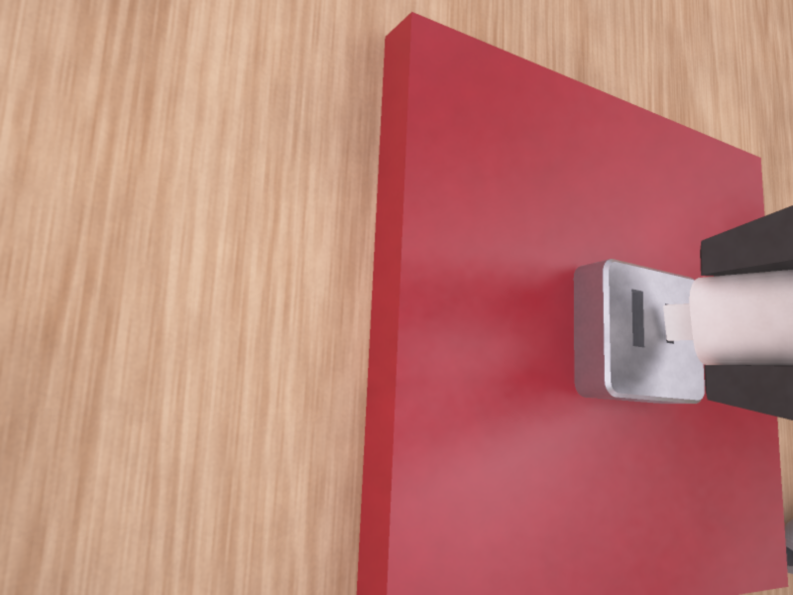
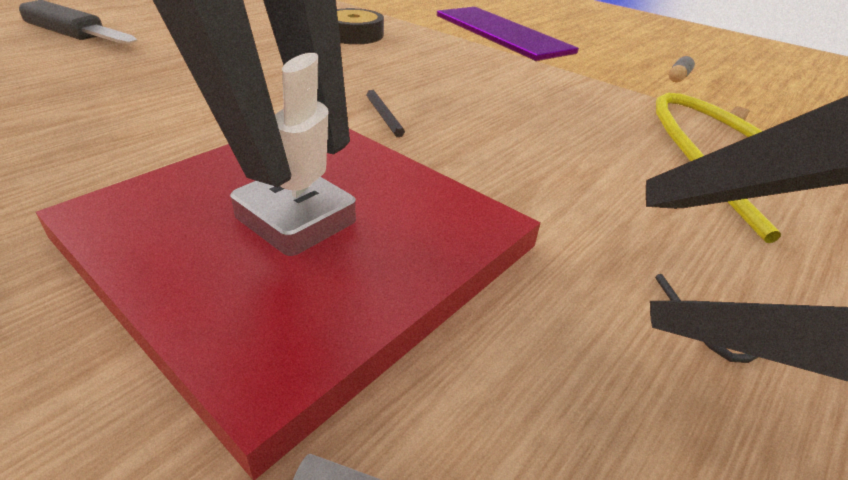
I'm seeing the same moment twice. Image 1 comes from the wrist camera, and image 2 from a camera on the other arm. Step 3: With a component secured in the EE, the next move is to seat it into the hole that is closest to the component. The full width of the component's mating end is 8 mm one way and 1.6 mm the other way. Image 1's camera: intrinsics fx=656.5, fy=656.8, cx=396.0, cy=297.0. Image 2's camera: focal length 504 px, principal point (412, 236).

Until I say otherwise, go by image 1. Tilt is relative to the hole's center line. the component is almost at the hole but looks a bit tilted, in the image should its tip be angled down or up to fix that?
its tip should be angled down.

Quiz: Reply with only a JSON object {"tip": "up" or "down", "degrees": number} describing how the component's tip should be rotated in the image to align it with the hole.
{"tip": "down", "degrees": 5}

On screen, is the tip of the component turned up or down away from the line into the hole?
up

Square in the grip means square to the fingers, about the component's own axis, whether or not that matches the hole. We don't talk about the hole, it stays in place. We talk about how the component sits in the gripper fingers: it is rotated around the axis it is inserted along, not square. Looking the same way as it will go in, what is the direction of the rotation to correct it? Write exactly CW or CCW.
CW

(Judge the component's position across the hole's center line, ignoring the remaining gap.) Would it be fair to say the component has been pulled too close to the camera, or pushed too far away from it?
pulled

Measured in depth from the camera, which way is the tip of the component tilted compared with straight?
Toward the camera

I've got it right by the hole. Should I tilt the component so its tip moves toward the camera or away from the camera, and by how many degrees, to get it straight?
Tip away from the camera, 10°

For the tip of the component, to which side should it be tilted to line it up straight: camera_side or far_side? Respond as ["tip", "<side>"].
["tip", "far_side"]

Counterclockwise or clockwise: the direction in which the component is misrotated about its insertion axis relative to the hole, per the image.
counterclockwise

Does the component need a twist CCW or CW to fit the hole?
It needs a 14° twist CW.
